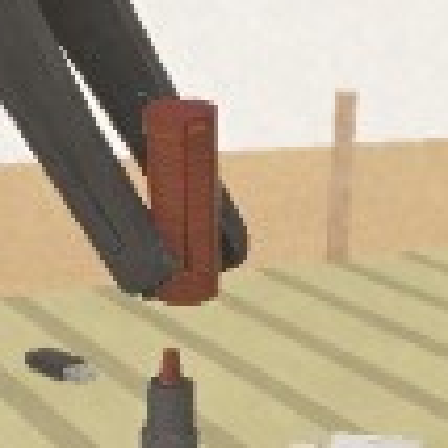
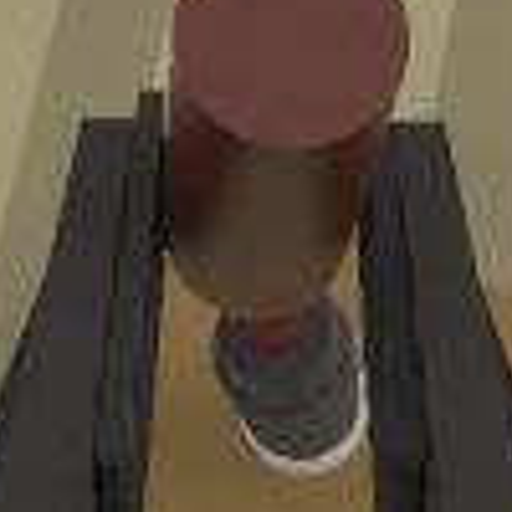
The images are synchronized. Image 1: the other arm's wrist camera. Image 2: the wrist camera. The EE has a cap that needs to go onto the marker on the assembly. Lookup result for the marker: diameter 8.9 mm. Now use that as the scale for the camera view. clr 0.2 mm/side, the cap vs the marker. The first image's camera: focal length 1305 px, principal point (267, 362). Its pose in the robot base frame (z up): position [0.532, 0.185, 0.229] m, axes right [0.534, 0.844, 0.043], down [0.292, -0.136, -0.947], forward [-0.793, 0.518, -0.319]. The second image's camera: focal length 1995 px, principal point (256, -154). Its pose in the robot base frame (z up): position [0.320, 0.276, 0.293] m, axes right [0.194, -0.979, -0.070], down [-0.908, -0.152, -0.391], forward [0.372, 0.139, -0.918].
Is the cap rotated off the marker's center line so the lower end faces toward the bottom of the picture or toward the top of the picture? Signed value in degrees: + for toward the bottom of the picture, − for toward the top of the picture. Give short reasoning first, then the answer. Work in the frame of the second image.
Lower end at (257, 228)
30 mm back along its center line: (288, 50)
If it were straight, that would be at (214, 97)
The difference has a component of 47.2 px toward the top of the picture
At about 19.42 px/mm, that's 47.2 / 19.42 = 2.4 mm
Its rear end leans asin(2.4 / 30) = 5° that way, so its lower end points toward the bottom of the picture
Final answer: 5

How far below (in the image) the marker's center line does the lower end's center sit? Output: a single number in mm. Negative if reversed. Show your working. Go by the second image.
Lower end at (257, 228), marker at (269, 311)
Gap along the axis ≈ 11.0 mm
Pushed straight on, it lands at (268, 263)
Its miss has a component of 47.8 px toward the top of the picture
Scale that way ≈ 14.81 px/mm
Offset = 47.8 / 14.81 = 3.2 mm
Final answer: -3.2

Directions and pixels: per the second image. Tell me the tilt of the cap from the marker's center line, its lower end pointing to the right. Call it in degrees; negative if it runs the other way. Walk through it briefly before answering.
Lower end at (257, 228)
30 mm back along its center line: (288, 50)
If it were straight, that would be at (214, 97)
The difference has a component of 72.9 px to the right
At about 20.08 px/mm, that's 72.9 / 20.08 = 3.6 mm
Its rear end leans asin(3.6 / 30) = 7° that way, so its lower end points to the left
Final answer: -7
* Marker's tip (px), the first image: (171, 349)
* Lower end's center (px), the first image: (185, 292)
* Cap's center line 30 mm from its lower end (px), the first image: (181, 121)
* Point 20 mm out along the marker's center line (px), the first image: (173, 237)
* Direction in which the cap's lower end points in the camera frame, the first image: [-0.01, 0.89, 0.45]
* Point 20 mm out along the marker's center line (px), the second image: (247, 250)
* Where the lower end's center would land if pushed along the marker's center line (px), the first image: (183, 354)
